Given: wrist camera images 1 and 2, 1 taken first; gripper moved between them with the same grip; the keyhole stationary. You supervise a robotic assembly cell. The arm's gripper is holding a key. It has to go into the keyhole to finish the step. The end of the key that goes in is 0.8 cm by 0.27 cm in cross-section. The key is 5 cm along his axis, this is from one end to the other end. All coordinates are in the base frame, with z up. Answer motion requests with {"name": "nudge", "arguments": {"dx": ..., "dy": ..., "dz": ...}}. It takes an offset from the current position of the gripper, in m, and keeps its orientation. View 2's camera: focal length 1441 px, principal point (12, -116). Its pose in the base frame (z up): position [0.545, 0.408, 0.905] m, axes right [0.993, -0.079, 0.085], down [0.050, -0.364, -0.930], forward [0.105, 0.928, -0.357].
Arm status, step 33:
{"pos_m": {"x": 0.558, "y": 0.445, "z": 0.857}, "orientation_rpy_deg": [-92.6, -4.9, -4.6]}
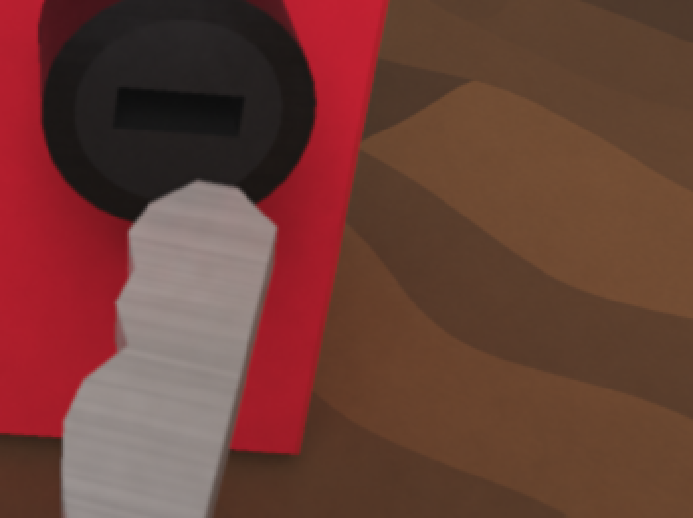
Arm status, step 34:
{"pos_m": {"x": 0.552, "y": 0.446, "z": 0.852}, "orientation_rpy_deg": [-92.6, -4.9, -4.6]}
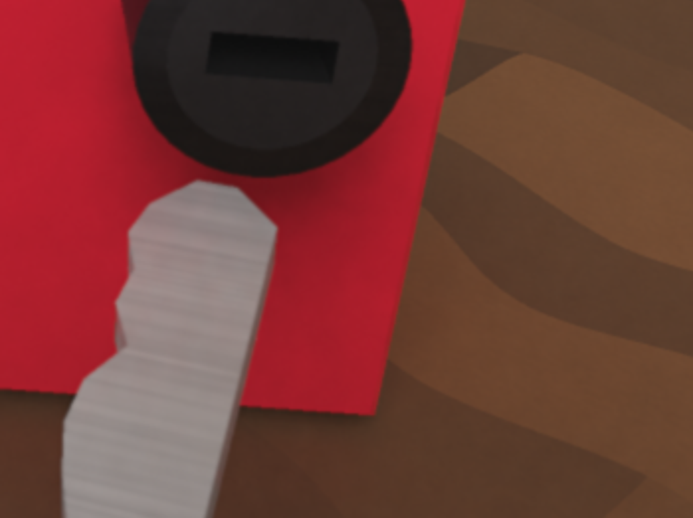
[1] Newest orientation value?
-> [-92.6, -4.9, -4.6]

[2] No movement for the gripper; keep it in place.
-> {"name": "nudge", "arguments": {"dx": 0.000, "dy": 0.000, "dz": 0.000}}
